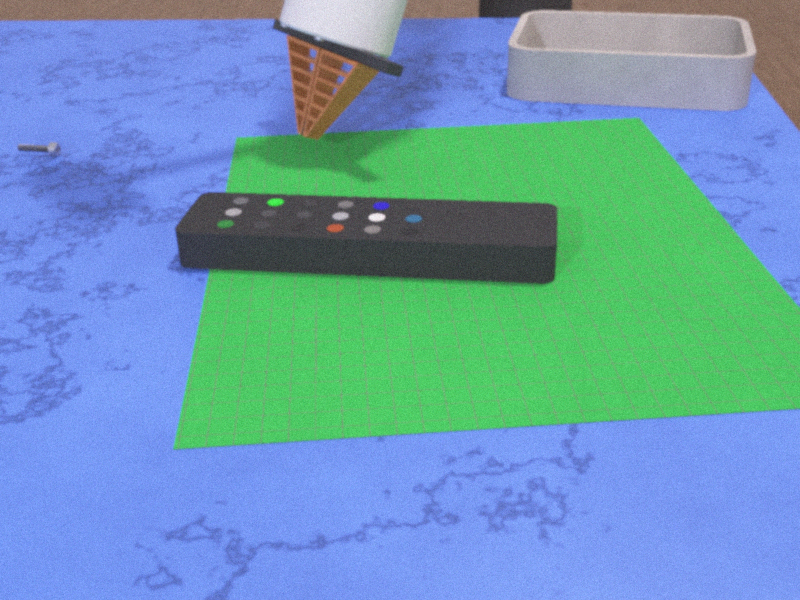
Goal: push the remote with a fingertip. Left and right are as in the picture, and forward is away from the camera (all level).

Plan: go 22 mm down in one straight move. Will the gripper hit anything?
Yes.
